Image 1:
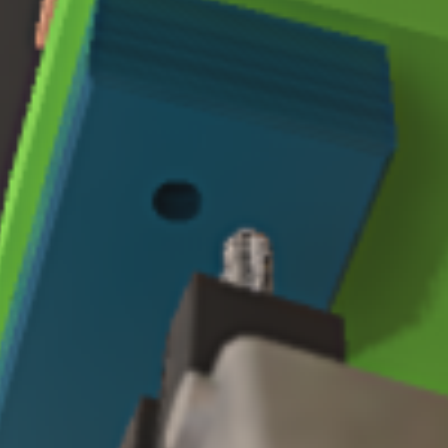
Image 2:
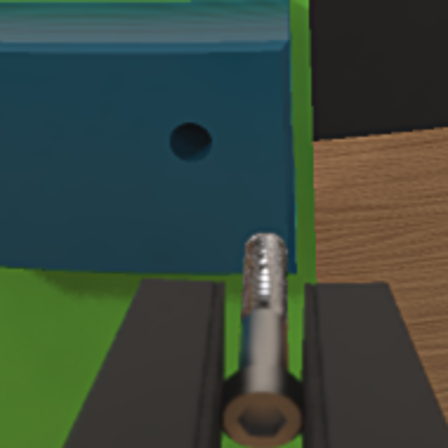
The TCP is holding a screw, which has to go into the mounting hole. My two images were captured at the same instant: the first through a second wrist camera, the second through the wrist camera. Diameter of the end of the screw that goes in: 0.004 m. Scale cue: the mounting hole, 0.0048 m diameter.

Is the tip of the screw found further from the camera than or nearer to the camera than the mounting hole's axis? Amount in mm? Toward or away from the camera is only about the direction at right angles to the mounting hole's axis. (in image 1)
Nearer, 7.3 mm

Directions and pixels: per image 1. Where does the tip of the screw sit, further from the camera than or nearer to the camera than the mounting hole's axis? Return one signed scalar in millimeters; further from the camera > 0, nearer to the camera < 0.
-7.3

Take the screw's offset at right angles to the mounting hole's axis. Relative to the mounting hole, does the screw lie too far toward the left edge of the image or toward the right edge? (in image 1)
It lies too far toward the right edge.

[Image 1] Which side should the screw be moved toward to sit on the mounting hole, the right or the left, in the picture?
left

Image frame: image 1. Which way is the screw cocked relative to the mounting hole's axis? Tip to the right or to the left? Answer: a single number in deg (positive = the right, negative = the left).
2
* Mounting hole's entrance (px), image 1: (177, 201)
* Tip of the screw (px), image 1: (248, 248)
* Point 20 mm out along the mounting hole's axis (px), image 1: (167, 336)
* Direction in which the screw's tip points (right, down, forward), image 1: [0.08, -0.59, 0.80]
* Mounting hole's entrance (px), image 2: (190, 142)
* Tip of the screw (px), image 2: (265, 249)
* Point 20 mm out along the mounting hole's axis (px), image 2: (168, 224)
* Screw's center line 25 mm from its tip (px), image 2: (262, 398)
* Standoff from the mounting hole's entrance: 16.8 mm
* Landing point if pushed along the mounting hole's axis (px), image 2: (269, 178)
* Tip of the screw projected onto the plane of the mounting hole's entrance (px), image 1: (250, 139)

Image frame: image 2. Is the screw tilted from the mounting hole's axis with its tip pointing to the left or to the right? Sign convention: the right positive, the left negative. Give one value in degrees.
-1
